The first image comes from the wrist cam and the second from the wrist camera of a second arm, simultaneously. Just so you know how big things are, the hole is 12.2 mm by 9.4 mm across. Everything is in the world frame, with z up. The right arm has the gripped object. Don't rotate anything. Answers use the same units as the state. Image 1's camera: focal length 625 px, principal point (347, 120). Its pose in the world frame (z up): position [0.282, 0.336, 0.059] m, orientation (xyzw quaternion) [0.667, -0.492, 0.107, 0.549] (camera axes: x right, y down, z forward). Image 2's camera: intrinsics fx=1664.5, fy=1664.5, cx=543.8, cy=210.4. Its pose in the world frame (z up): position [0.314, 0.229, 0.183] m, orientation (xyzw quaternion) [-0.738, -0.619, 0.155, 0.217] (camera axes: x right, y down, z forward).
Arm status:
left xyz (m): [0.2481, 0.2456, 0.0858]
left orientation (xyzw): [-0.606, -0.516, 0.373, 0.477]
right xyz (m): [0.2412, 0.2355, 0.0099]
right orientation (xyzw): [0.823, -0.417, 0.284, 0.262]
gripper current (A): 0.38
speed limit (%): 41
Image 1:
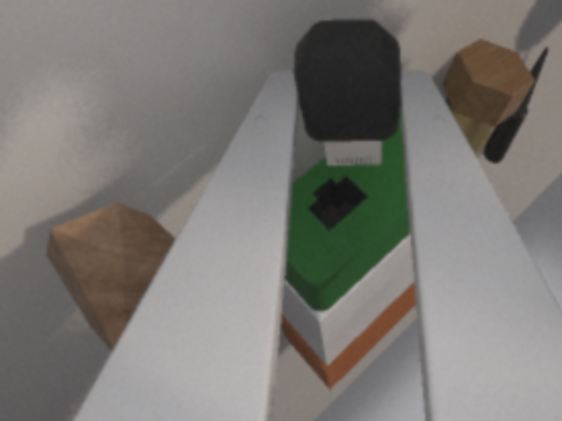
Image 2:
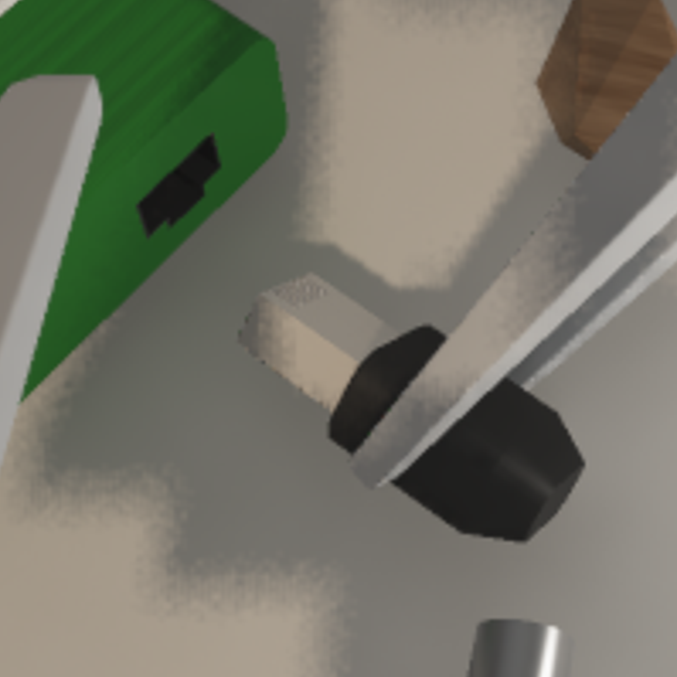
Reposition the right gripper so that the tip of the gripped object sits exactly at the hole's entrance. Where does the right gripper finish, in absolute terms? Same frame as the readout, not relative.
[0.2233, 0.2262, 0.0098]

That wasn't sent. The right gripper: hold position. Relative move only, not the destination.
[0.0000, 0.0000, 0.0000]
